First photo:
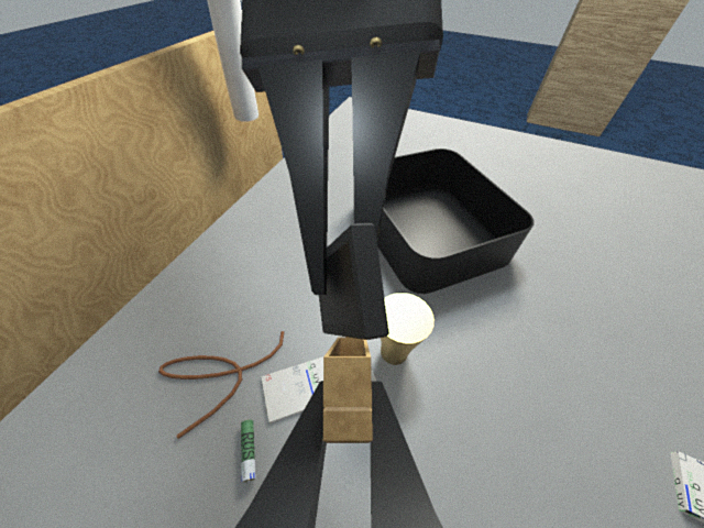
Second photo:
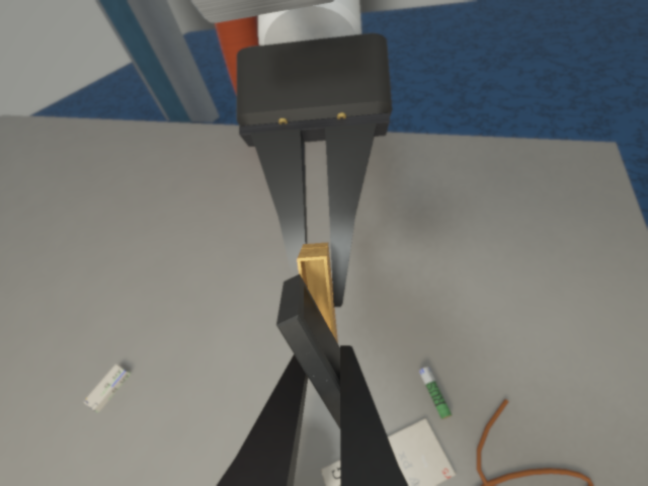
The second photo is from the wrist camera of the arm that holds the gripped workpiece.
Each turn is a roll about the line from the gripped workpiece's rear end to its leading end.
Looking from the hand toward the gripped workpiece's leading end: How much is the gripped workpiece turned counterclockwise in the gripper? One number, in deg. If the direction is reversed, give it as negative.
+25
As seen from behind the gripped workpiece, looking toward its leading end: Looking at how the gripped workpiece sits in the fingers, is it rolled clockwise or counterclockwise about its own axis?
counterclockwise
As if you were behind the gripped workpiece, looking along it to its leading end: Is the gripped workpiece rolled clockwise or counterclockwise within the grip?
counterclockwise
